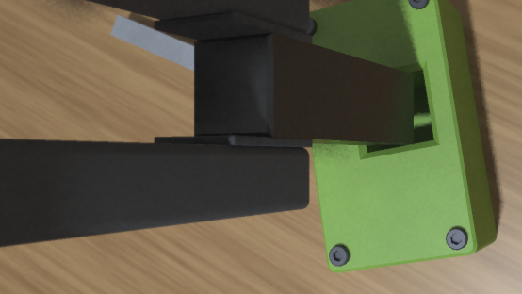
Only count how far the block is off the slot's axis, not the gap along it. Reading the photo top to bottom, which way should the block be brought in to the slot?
Toward the top
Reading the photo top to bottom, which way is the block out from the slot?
Toward the bottom
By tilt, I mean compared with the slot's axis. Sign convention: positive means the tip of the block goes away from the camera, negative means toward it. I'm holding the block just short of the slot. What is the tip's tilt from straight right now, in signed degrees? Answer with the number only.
-7
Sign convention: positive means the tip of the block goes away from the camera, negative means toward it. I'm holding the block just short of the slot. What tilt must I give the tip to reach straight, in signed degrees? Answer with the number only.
7
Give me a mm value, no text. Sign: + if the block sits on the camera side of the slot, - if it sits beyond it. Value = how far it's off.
-1.3
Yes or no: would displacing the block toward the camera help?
Yes
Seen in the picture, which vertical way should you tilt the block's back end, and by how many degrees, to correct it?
Up, 5°
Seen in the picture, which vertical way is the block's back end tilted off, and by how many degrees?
Down, 5°
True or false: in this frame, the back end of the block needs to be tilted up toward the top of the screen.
True
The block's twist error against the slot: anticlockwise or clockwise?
The twist error is clockwise.
